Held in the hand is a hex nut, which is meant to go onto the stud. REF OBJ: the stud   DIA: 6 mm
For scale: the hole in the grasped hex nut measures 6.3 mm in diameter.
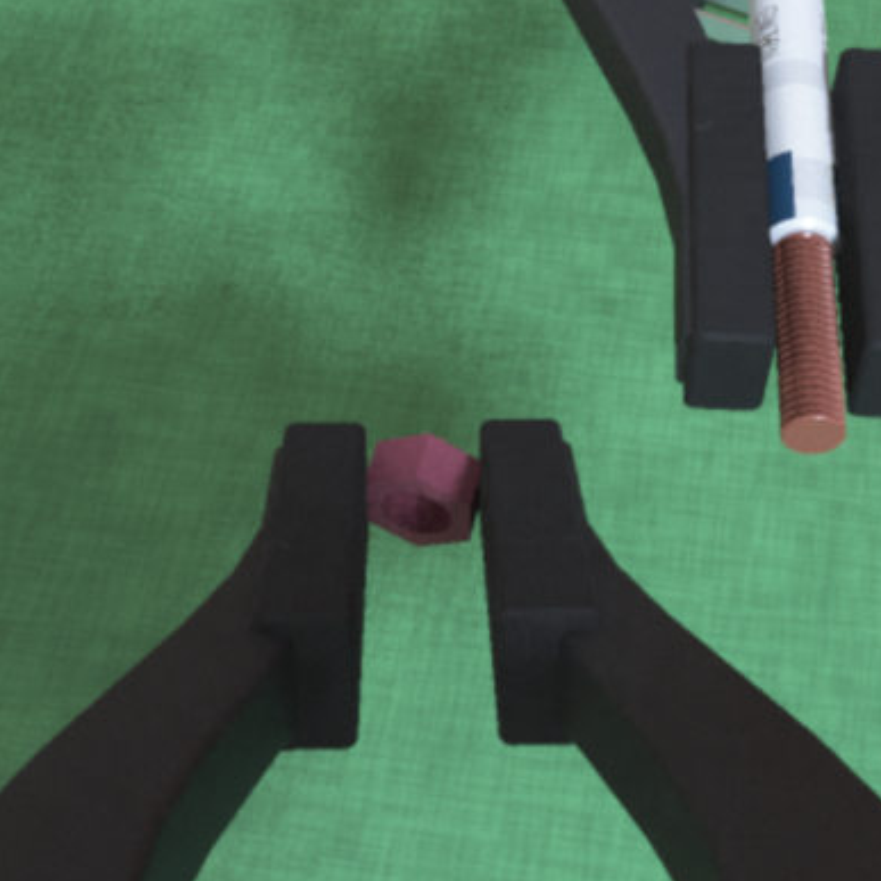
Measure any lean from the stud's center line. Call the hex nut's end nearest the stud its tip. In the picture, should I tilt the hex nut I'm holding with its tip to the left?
Yes

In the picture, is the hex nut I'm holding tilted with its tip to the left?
No

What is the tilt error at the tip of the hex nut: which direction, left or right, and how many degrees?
Right, 10°

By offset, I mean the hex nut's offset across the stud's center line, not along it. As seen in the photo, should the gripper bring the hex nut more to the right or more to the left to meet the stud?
It should bring it more to the right.
